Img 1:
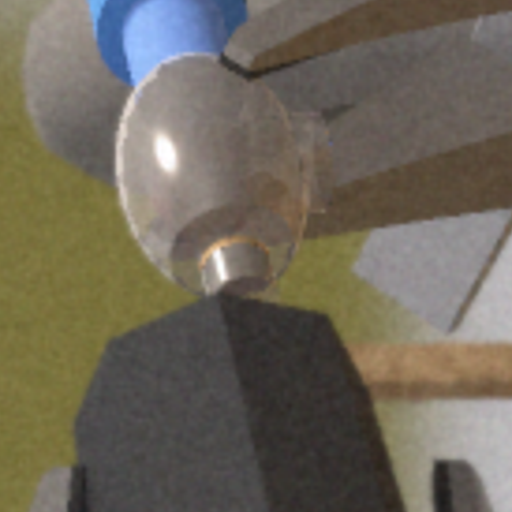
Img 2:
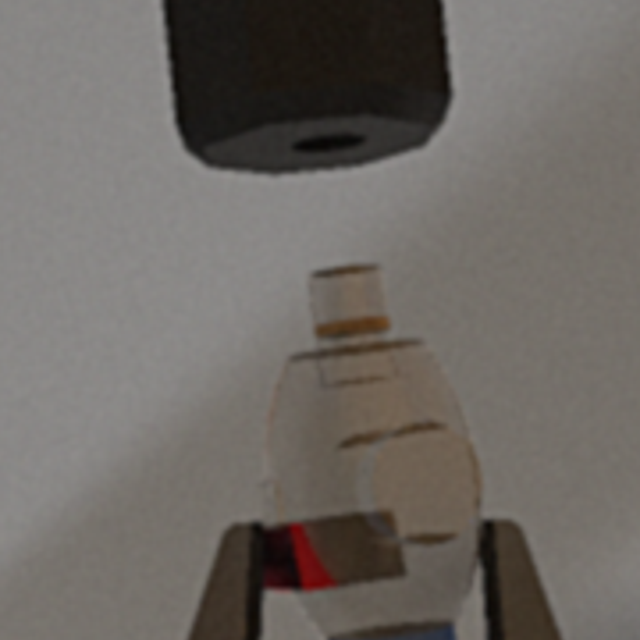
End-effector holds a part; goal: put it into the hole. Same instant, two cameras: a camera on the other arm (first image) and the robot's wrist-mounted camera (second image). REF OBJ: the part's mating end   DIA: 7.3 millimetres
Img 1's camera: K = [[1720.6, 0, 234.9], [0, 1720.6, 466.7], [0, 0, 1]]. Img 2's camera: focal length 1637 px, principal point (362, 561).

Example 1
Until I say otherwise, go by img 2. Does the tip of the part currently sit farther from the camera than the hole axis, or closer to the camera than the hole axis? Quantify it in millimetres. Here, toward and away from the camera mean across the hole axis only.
closer, 3.4 mm
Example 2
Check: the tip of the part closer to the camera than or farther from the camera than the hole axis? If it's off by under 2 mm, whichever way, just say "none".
closer
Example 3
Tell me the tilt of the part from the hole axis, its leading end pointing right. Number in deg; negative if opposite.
-1
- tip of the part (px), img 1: (245, 301)
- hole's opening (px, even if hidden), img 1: (234, 382)
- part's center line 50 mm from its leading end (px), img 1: (171, 25)
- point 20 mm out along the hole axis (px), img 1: (203, 251)
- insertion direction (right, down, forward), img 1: [0.16, 0.71, -0.68]
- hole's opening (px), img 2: (329, 143)
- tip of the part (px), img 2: (344, 270)
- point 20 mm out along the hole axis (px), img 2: (351, 349)
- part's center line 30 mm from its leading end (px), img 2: (384, 583)
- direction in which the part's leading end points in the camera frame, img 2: [-0.13, -0.99, -0.05]
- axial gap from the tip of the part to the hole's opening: 12.8 mm
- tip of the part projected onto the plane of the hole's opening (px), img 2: (330, 135)
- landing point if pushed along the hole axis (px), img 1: (266, 387)
